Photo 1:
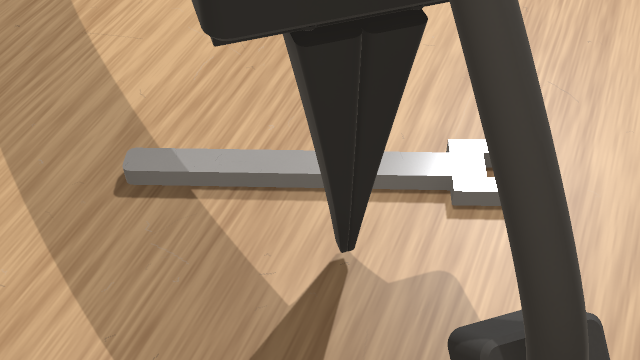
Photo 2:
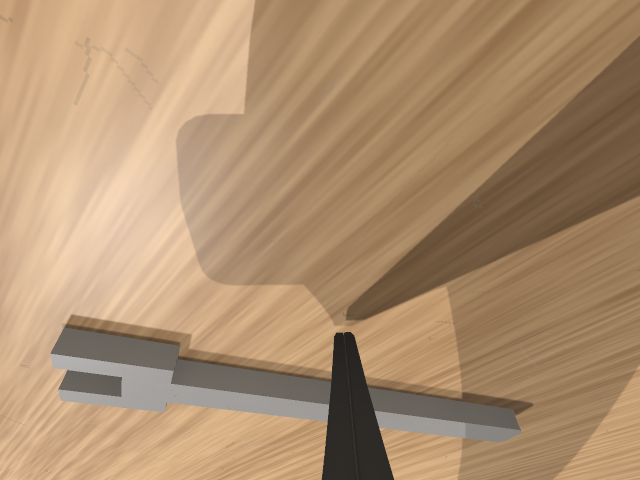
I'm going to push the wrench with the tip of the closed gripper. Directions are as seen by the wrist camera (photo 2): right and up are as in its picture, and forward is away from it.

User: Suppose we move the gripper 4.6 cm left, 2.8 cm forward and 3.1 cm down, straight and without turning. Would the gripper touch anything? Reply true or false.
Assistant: true

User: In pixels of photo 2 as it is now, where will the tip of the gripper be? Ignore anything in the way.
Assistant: (222, 398)

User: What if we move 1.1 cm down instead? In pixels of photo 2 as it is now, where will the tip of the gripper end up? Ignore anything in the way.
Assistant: (343, 370)

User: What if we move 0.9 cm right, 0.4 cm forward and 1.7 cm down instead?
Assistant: (371, 387)
